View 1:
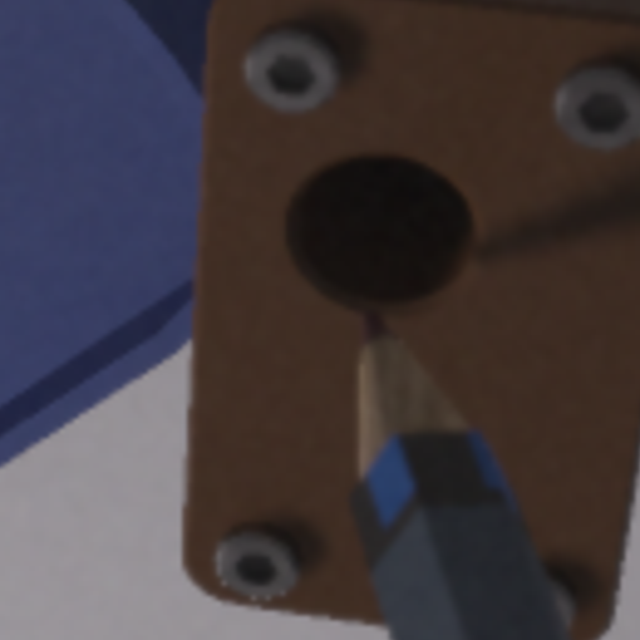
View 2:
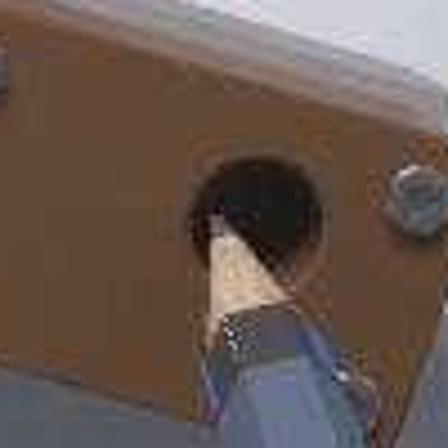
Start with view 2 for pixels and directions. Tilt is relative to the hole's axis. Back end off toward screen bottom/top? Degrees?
Toward screen bottom, 18°

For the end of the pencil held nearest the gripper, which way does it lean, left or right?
right

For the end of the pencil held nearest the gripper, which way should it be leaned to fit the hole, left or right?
left

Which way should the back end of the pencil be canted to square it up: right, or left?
It should be canted left.

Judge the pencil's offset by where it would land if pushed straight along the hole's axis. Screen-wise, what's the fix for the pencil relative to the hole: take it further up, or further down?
Take it further down on the screen.

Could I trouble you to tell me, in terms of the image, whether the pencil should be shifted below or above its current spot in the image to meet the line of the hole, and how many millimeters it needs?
Below, 1.2 mm

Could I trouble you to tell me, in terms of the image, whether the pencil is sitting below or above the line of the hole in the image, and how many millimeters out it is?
Above, 1.2 mm

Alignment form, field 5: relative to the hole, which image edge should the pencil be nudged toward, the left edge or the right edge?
Right edge

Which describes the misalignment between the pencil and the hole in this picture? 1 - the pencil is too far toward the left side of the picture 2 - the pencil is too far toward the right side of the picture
1
